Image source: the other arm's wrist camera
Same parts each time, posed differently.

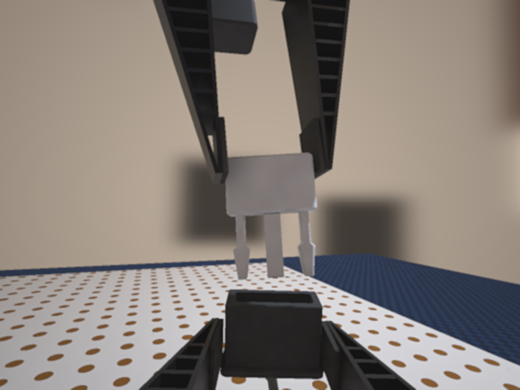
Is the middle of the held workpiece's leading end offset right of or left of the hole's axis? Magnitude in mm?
0.7 mm right
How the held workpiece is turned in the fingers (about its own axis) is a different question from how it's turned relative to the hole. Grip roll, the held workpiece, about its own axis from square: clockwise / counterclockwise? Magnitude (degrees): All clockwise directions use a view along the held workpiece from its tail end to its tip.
14 deg clockwise
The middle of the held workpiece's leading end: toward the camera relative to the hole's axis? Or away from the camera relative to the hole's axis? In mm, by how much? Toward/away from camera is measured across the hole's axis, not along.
7.0 mm toward
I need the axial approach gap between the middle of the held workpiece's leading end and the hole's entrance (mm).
11.9

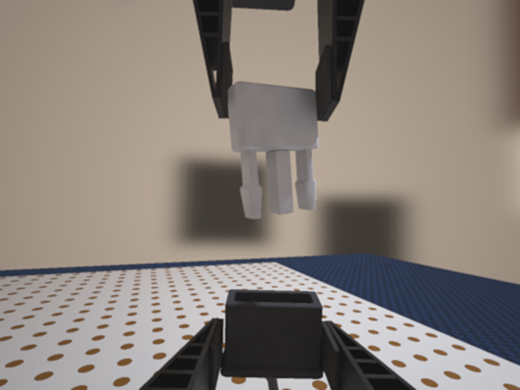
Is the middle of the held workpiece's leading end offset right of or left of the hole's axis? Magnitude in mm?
2.2 mm right
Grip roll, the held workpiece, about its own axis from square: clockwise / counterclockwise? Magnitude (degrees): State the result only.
28 deg counterclockwise
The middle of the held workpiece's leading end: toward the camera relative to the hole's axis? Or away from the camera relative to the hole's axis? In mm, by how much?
3.0 mm toward
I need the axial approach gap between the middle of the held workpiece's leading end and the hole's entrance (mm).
36.4

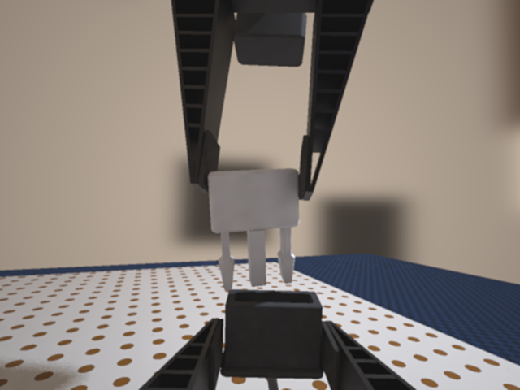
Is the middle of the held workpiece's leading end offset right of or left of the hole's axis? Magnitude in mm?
6.8 mm left
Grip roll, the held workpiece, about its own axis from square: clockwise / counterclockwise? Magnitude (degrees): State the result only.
16 deg counterclockwise
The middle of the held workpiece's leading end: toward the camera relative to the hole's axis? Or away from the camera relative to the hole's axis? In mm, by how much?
2.8 mm away
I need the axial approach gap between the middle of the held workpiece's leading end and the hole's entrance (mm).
5.1
